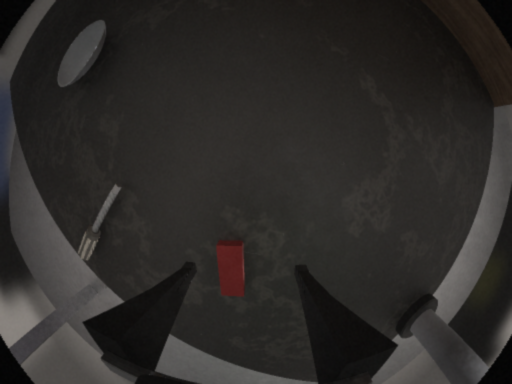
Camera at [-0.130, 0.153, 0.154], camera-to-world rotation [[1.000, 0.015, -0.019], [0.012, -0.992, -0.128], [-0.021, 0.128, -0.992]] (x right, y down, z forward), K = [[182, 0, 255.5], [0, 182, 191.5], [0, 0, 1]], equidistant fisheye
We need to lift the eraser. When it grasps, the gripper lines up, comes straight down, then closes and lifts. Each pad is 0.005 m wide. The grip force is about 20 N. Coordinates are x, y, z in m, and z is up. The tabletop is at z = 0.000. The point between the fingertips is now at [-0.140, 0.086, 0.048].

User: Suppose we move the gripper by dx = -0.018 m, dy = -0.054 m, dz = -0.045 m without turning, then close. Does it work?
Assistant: Yes.

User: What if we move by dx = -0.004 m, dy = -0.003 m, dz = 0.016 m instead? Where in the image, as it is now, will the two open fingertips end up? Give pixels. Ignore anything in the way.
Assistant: [183, 282] and [291, 287]

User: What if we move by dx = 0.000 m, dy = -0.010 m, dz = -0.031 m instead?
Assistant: [209, 259] and [287, 261]

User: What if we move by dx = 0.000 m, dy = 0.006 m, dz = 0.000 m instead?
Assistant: [196, 260] and [295, 262]

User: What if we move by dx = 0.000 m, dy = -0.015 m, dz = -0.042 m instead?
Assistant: [212, 258] and [285, 259]
